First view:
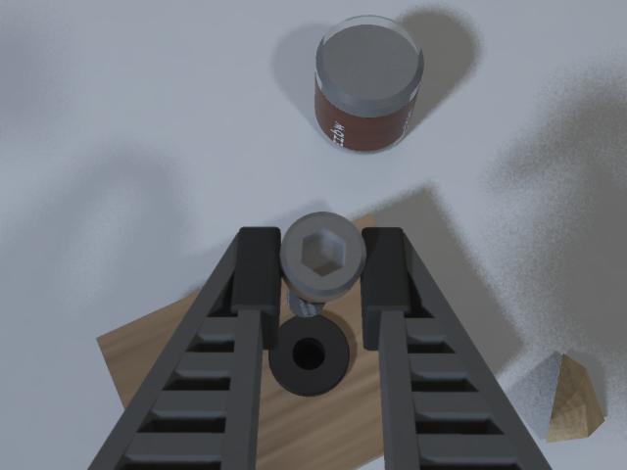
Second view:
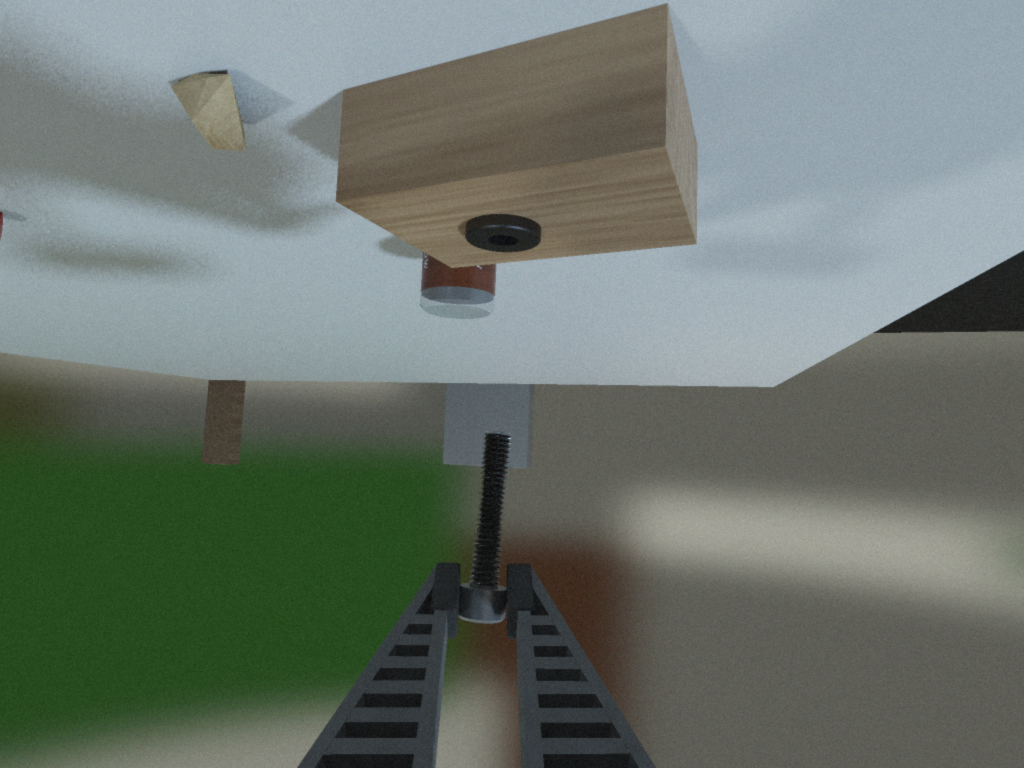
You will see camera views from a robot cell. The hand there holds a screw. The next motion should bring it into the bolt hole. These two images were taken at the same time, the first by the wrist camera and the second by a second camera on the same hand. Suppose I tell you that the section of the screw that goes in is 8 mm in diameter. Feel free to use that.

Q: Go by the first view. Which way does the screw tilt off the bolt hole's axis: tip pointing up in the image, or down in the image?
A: up
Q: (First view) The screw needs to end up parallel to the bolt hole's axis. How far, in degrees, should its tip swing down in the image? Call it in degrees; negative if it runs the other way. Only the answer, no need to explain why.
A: 7
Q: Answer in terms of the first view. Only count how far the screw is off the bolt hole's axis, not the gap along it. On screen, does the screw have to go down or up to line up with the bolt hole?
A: Down
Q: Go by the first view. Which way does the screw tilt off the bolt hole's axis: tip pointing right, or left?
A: left
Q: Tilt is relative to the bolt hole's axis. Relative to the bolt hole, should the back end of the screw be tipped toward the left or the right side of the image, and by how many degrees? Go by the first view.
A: Toward the left side, 3 degrees
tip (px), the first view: (305, 298)
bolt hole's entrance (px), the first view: (308, 353)
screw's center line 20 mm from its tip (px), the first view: (311, 283)
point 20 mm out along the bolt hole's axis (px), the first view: (309, 337)
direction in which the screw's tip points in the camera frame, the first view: [-0.07, 0.22, 0.97]
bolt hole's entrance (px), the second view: (503, 240)
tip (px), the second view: (498, 433)
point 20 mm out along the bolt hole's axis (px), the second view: (500, 310)
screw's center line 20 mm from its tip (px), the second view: (491, 507)
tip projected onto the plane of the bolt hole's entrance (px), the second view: (506, 241)
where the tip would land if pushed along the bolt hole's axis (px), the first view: (305, 351)
